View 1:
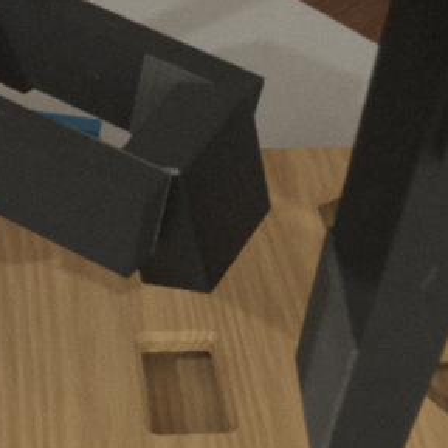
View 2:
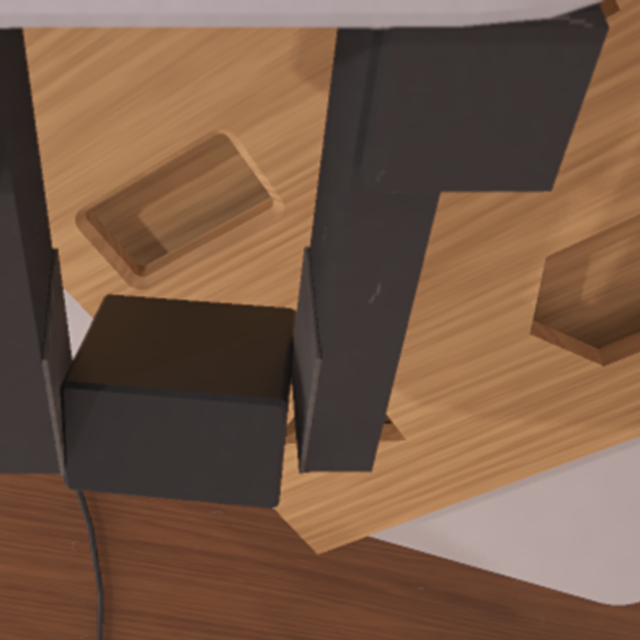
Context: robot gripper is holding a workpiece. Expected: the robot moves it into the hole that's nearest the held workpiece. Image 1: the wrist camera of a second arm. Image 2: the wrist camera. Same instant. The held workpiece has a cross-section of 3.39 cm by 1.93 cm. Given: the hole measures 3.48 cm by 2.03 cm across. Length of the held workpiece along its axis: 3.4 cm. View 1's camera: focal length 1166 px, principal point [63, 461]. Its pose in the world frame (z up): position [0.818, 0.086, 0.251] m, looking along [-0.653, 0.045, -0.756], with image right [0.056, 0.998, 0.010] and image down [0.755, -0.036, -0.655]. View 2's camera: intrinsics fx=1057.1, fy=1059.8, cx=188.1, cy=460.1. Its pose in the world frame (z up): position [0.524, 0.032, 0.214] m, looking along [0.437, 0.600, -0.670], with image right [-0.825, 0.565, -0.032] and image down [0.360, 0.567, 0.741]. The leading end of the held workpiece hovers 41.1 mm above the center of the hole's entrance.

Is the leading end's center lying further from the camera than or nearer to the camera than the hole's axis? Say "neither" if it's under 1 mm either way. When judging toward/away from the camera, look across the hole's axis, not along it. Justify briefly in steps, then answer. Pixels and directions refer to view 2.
View 2: leading end at [198, 349], hole at [178, 215]
View 1: leading end at [207, 246], hole at [184, 380]
Let g be the gap along the axis, d the offset away from view 2's camera, and s the offset to the right in view 2
s ≈ 5.0 mm
In view 2 it looks 22.9 mm out along the axis: 0.57 g + 0.82 d - 0.02 s = 22.9
In view 1 it looks 32.6 mm out along the axis: 0.71 g - 0.29 d + 0.64 s = 32.6
Solving: g = 41.2 mm, d = -0.6 mm
So: neither

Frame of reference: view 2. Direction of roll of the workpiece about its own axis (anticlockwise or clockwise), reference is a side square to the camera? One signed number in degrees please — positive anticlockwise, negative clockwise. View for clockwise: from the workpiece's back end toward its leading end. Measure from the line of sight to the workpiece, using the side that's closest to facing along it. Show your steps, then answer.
Across its leading end, its midline runs from [108, 342] to [288, 356]
Square to the camera, that would run from [110, 325] to [285, 373]
So it's rolled about 12° anticlockwise
So: +12

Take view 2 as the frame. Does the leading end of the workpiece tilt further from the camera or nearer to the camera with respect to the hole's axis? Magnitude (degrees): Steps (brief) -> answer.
If it were straight, the workpiece would be seen about 42° from end-on
It's seen about 27° from end-on
Its back end leans 42 - 27 = 15° nearer to the camera, so its leading end points further from the camera
So: further, 15°

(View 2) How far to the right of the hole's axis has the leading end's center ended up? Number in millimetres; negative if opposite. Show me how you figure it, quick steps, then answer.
Leading end at [198, 349], hole at [178, 215]
Gap along the axis ≈ 41.1 mm
Pushed straight in, it lands at [203, 213]
Its miss has a component of 24.6 px to the right
Scale that way ≈ 4.91 px/mm
Offset = 24.6 / 4.91 = 5.0 mm
So: +5.0

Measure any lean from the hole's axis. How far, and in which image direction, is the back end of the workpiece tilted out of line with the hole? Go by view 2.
6° to the left

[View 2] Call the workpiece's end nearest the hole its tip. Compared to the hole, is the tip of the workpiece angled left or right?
Right.

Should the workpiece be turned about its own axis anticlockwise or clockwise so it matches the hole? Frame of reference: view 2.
anticlockwise

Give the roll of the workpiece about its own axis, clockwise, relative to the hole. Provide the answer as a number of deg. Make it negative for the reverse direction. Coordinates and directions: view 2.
+35
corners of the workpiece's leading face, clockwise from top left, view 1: [204, 203], [269, 210], [210, 294], [144, 283]
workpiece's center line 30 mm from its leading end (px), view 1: [182, 139]
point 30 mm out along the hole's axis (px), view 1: [195, 294]
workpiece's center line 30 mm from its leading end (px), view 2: [174, 435]
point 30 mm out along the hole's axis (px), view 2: [172, 310]
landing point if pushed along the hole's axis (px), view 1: [191, 368]
